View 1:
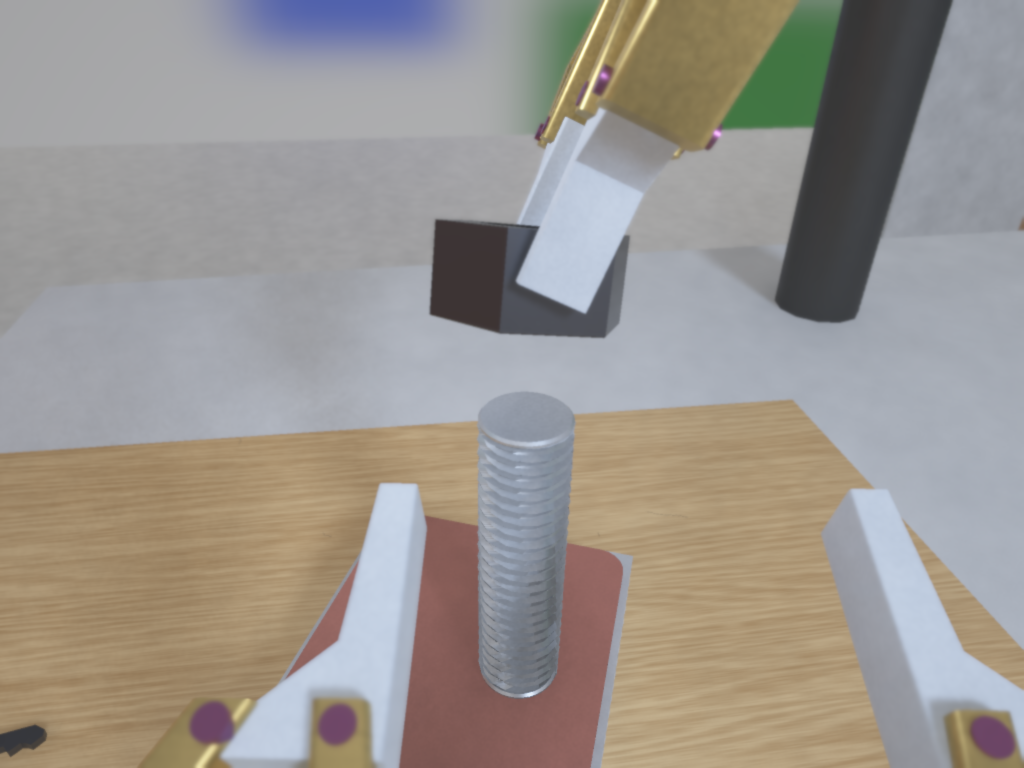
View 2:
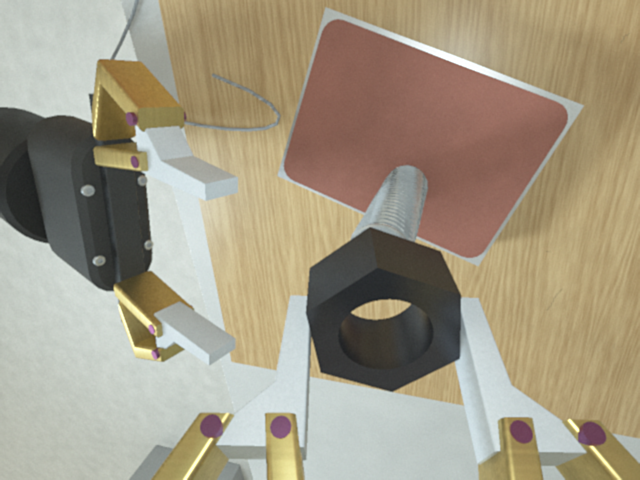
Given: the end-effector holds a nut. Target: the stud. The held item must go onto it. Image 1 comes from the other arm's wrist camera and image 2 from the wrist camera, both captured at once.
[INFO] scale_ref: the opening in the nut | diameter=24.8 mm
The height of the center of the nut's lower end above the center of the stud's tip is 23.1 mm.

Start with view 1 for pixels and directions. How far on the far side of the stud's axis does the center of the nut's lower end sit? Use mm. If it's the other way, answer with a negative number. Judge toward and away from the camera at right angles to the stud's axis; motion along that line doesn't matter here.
4
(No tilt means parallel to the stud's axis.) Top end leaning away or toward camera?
away
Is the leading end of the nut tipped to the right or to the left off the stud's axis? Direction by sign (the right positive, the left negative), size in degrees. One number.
-3
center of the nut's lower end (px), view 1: (527, 320)
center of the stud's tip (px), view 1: (526, 415)
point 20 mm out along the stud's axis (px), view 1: (528, 340)
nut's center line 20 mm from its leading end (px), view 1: (536, 229)
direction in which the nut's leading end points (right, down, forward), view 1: [-0.09, 0.97, 0.24]
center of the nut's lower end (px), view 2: (377, 288)
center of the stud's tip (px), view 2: (378, 254)
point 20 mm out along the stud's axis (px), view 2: (367, 281)
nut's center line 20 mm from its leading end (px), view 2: (385, 335)
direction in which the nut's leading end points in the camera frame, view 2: [0.02, -0.51, 0.86]
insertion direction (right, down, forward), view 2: [0.31, -0.40, 0.86]
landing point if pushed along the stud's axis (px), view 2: (388, 255)
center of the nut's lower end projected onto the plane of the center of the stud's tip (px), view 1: (524, 406)
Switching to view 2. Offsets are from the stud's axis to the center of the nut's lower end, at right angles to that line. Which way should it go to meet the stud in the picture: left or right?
Left
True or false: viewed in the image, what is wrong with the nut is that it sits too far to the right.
True
